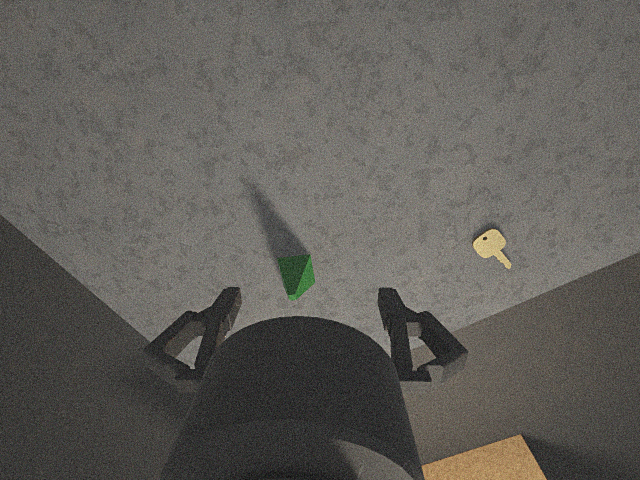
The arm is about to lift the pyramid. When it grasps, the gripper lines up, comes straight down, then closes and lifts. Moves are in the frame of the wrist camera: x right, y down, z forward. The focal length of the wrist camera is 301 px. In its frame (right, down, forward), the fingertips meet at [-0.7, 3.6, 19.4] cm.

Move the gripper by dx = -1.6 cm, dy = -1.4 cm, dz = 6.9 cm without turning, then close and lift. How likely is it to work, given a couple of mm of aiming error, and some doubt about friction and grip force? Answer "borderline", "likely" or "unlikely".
borderline
